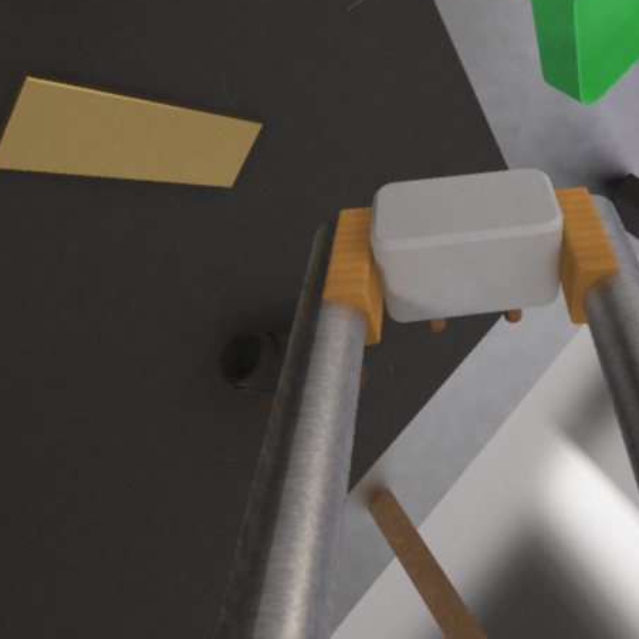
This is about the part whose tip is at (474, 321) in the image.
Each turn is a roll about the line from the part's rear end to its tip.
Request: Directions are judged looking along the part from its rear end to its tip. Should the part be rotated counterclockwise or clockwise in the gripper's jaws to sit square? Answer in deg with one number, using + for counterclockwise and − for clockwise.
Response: -1
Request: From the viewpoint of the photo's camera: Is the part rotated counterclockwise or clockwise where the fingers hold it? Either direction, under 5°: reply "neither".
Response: neither
